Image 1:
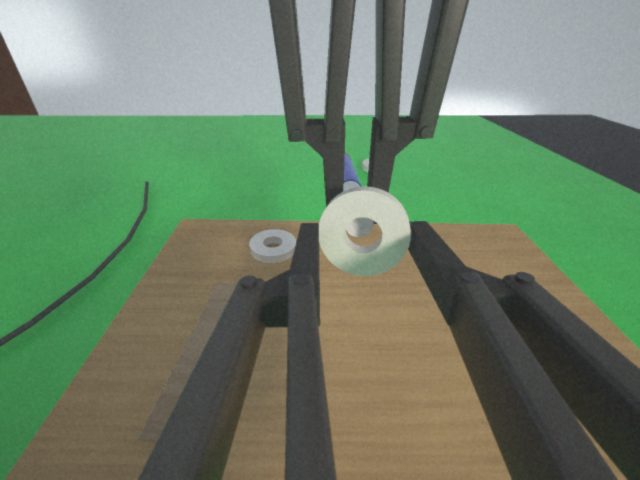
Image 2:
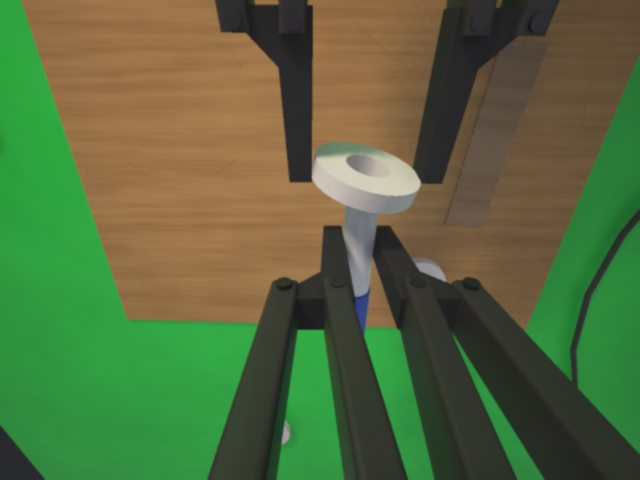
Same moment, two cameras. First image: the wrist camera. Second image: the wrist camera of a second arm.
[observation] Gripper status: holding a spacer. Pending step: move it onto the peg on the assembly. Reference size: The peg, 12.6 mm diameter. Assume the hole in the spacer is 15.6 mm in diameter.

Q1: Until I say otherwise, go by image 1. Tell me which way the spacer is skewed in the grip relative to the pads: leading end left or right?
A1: right
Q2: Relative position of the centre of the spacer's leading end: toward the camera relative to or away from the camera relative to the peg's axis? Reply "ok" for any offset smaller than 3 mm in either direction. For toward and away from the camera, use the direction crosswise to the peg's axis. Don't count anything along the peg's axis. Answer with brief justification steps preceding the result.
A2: Image 1: leading end at (364, 229), peg at (359, 224)
Image 2: leading end at (361, 183), peg at (362, 200)
Let g be the gap along the axis, d the offset away from image 1's camera, and s the offset to the right in image 1
s ≈ 1.3 mm
In image 1 it looks 2.5 mm out along the axis: 0.46 g + 0.89 d - 0.01 s = 2.5
In image 2 it looks 6.0 mm out along the axis: 0.91 g + 0.38 d - 0.19 s = 6.0
Solving: g = 7.3 mm, d = -0.9 mm
Answer: ok
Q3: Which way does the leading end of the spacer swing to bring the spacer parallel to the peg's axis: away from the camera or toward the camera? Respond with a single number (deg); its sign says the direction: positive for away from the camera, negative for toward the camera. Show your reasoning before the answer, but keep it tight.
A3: Leading end at (364, 229)
10 mm back along its center line: (362, 238)
If it were straight, that would be at (367, 241)
The difference has a component of 3.8 px toward the camera
At about 2.19 px/mm, that's 3.8 / 2.19 = 1.7 mm
Its back end leans asin(1.7 / 10) = 10° that way, so its leading end points away from the camera
Answer: -10
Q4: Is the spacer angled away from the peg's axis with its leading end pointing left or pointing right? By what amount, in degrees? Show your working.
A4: Leading end at (364, 229)
10 mm back along its center line: (362, 238)
If it were straight, that would be at (367, 241)
The difference has a component of 4.5 px left
At about 2.57 px/mm, that's 4.5 / 2.57 = 1.8 mm
Its back end leans asin(1.8 / 10) = 10° that way, so its leading end points right
Answer: right, 10°
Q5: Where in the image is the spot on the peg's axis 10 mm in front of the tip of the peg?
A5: (362, 235)
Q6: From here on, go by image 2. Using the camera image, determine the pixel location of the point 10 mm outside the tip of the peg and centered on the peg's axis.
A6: (364, 175)
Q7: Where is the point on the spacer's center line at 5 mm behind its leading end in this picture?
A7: (366, 170)
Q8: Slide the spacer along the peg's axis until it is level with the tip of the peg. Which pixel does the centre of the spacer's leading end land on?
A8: (360, 202)
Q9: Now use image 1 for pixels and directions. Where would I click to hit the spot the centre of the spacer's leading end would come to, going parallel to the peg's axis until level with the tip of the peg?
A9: (361, 221)
